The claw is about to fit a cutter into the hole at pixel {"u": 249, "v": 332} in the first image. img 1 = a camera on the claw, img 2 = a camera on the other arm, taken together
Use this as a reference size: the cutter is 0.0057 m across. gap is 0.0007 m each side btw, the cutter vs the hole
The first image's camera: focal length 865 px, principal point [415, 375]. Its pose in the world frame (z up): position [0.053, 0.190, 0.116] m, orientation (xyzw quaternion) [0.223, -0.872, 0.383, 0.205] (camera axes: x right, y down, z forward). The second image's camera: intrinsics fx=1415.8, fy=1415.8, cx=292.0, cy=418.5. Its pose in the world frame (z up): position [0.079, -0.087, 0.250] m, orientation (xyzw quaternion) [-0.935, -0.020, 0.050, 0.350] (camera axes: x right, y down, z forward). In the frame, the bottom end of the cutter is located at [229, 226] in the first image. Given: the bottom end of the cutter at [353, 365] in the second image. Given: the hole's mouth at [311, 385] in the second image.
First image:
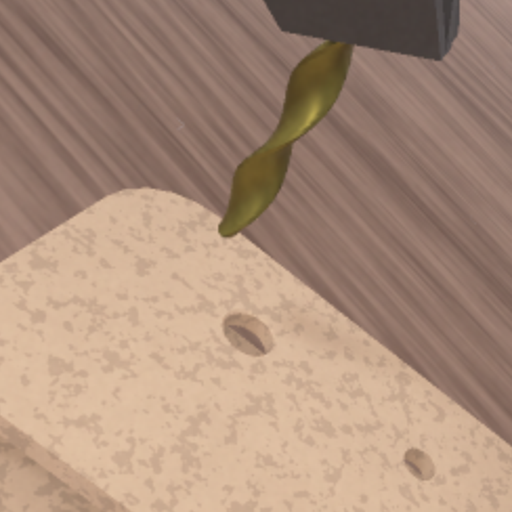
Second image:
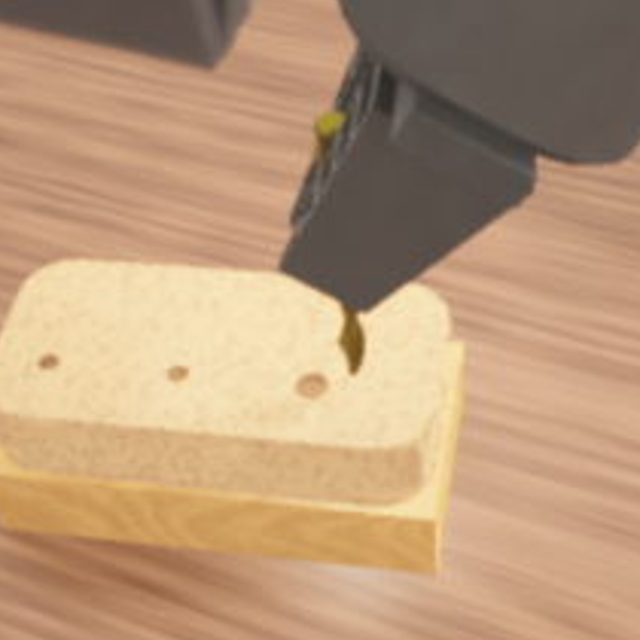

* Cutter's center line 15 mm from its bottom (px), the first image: [286, 132]
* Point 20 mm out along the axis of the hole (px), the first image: [321, 227]
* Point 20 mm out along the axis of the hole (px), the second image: [303, 315]
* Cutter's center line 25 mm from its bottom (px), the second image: [345, 280]
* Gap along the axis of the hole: 10 mm
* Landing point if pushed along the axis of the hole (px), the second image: [355, 398]
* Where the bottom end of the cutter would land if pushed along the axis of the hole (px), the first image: [200, 277]
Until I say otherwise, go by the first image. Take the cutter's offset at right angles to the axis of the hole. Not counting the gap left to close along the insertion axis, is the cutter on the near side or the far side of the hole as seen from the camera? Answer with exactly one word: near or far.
far
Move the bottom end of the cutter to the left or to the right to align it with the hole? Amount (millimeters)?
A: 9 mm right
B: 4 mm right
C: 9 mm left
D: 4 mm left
A
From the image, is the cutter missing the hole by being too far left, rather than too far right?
Yes
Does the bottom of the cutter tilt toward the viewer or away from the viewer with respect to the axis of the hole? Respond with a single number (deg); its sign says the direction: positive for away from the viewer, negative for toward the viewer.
-5
